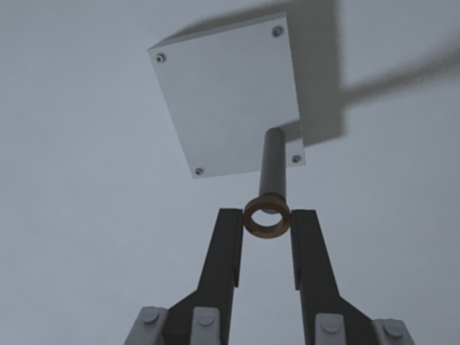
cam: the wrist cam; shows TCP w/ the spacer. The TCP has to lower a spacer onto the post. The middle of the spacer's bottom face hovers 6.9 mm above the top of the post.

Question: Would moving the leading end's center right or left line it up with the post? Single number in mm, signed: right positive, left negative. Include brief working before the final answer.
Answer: Leading end at (266, 214), post at (271, 203)
Gap along the axis ≈ 6.9 mm
Pushed straight on, it lands at (267, 203)
Its miss has a component of 4.4 px left
Scale that way ≈ 2.44 px/mm
Offset = 4.4 / 2.44 = 1.8 mm
=> 1.8

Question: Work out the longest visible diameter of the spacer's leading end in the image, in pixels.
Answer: 47

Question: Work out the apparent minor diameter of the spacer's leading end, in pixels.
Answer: 36

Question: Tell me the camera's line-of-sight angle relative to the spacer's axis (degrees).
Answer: 40

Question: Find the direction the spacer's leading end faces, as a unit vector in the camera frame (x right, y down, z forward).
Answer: [0.10, -0.53, 0.84]

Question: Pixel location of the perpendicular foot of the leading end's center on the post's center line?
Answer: (271, 214)

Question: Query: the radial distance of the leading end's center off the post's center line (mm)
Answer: 1.8

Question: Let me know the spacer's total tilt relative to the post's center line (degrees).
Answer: 3
